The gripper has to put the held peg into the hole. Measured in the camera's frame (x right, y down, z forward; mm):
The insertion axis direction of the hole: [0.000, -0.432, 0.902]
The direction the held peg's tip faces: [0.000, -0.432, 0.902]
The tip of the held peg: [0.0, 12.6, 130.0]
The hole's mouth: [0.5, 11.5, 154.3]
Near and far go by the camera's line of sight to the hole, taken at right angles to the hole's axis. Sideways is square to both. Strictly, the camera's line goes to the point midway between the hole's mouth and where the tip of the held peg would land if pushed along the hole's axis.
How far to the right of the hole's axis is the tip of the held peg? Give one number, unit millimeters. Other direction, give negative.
-0.5

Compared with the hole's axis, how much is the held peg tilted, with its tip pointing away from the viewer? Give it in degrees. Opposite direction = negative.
0

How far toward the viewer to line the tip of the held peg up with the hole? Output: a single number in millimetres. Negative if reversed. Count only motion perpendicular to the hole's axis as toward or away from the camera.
-9.5
